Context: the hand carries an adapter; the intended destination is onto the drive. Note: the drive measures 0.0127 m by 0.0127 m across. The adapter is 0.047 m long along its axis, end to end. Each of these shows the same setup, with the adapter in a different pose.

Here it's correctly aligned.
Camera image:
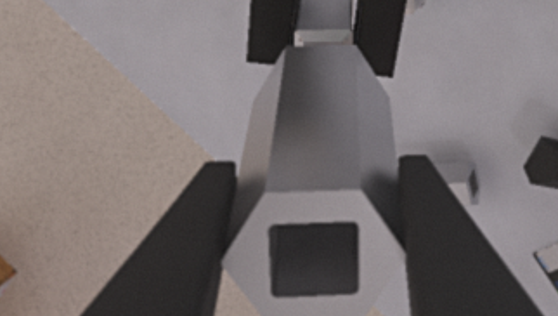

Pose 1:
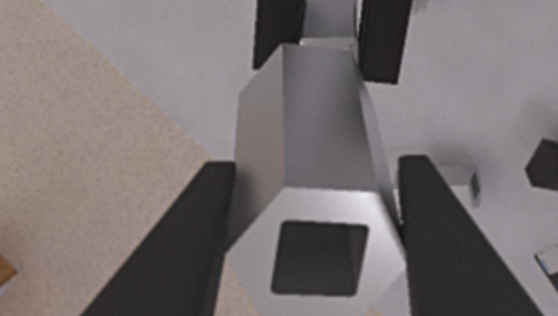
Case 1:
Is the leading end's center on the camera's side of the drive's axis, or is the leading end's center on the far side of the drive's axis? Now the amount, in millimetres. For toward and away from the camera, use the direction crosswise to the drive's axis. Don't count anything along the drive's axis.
camera's side, 2 mm
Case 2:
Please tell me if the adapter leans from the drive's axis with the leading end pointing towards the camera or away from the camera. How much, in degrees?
away, 0.5°
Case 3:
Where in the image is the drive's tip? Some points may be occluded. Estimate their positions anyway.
[329, 67]
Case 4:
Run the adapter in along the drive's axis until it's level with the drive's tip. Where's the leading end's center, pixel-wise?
[311, 58]

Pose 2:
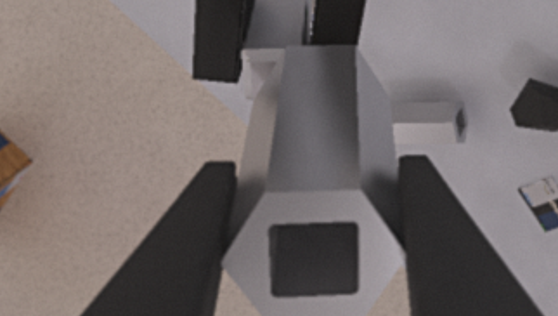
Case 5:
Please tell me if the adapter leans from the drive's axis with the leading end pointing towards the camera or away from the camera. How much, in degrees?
away, 7.4°
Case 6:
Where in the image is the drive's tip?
[273, 79]
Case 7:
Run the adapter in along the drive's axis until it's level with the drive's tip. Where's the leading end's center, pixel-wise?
[323, 78]

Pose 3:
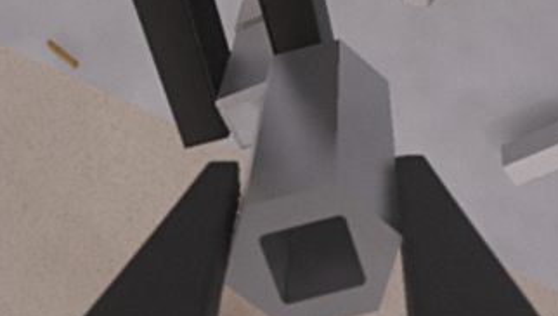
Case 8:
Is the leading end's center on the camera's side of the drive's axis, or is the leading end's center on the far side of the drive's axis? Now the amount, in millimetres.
camera's side, 8 mm
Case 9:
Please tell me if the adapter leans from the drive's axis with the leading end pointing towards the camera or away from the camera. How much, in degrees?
towards, 0.3°
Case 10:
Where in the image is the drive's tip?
[255, 120]
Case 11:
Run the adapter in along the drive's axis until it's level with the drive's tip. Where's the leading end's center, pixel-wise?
[323, 92]

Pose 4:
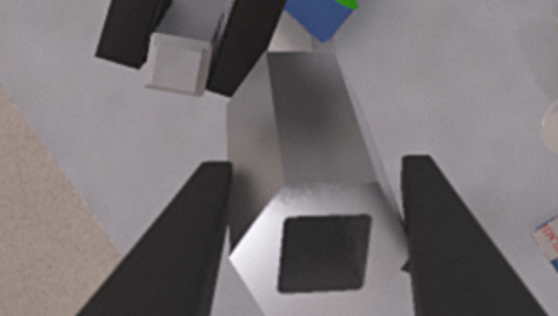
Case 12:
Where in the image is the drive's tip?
[176, 68]
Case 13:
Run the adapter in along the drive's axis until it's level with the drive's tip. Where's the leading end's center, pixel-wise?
[297, 83]

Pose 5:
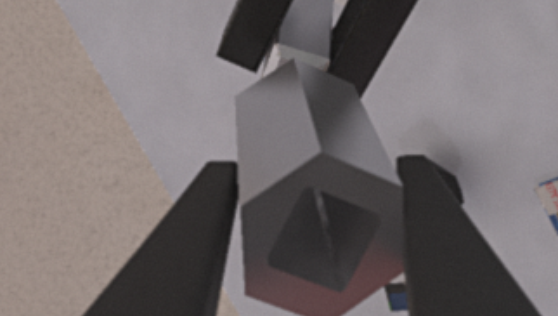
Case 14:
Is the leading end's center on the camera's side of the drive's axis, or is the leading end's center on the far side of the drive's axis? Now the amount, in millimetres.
0 mm
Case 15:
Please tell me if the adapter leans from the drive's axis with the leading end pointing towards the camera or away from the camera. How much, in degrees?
away, 14.7°
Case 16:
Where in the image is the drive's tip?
[293, 79]
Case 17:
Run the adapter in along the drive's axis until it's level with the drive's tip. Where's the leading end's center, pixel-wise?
[301, 81]

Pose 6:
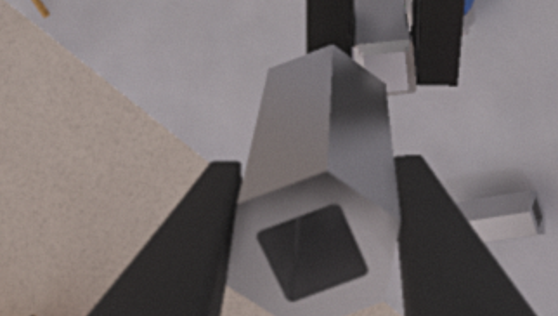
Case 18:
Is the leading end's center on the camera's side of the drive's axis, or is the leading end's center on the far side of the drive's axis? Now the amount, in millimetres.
far side, 2 mm
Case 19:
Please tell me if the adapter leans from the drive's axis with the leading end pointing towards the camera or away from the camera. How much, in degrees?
0.0°
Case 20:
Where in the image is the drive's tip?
[385, 72]
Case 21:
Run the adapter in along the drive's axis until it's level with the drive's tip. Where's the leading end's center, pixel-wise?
[324, 83]

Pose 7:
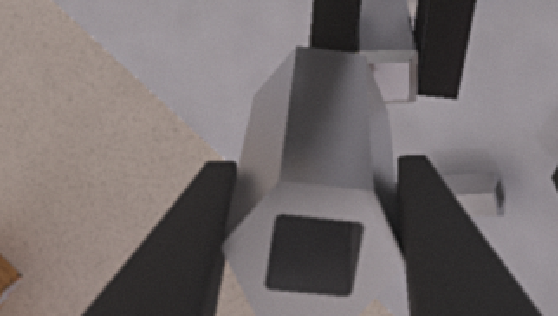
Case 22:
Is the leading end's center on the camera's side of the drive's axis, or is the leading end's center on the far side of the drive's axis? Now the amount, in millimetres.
0 mm
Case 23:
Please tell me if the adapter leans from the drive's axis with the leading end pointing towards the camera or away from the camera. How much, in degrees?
away, 2.1°
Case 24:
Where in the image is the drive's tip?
[387, 81]
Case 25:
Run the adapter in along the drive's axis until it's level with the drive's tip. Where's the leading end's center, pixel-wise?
[322, 83]
